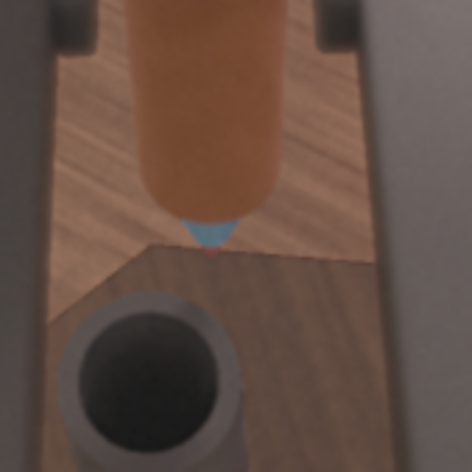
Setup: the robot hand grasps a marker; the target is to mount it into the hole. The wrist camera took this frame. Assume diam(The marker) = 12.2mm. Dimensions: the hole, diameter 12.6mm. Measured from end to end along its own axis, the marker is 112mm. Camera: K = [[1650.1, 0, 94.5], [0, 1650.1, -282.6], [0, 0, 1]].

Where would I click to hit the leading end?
(211, 249)
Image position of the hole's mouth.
(148, 380)
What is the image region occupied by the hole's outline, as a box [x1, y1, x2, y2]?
[78, 312, 219, 453]
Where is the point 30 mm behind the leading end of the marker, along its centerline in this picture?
(207, 81)
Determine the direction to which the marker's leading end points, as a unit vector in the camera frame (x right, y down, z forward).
[0.06, 0.68, 0.73]
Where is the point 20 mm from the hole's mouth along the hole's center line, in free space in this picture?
(129, 278)
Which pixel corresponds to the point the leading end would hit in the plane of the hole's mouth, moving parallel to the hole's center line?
(212, 259)
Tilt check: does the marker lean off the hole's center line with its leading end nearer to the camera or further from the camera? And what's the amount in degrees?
further, 1.6 deg
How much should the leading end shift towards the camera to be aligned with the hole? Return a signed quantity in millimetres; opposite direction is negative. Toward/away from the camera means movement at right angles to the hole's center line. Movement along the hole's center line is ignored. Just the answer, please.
10.4
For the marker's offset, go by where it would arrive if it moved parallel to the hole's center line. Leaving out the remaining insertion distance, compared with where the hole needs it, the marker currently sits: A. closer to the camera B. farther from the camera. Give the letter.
B
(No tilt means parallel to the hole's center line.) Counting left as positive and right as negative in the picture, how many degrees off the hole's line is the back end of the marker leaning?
-1.9°
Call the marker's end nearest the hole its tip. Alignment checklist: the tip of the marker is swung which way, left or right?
left
